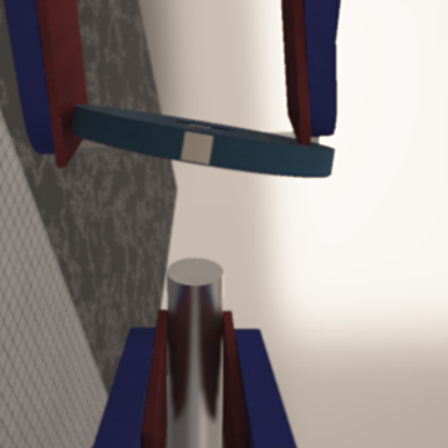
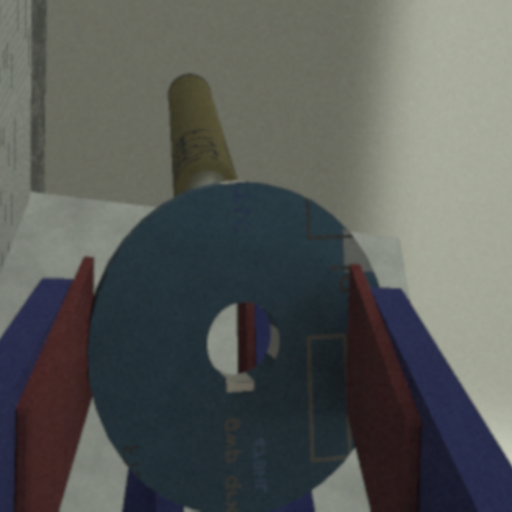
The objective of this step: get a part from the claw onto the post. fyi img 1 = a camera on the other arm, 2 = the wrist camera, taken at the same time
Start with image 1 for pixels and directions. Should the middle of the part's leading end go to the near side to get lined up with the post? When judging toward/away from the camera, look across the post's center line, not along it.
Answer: no

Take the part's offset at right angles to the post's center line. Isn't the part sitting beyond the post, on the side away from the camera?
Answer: No

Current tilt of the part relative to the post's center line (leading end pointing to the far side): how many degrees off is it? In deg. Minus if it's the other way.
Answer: -13.9

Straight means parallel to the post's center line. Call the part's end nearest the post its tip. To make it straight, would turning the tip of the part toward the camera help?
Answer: No

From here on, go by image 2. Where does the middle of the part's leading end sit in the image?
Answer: x=236, y=335

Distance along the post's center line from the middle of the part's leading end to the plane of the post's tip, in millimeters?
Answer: 21.8 mm

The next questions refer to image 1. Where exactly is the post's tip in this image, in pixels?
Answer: x=195, y=271

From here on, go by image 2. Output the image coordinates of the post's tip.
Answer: x=219, y=266

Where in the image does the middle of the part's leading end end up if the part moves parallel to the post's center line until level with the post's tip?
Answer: x=224, y=273

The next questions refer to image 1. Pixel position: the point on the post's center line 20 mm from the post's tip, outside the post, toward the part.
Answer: x=195, y=160

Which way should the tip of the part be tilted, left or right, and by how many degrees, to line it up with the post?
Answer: Right, 9.2 degrees

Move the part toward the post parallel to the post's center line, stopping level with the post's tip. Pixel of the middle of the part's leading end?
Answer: x=199, y=274

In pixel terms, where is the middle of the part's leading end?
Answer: x=200, y=152

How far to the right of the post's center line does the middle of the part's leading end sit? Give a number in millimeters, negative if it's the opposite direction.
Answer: +0.8

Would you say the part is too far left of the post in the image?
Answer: No
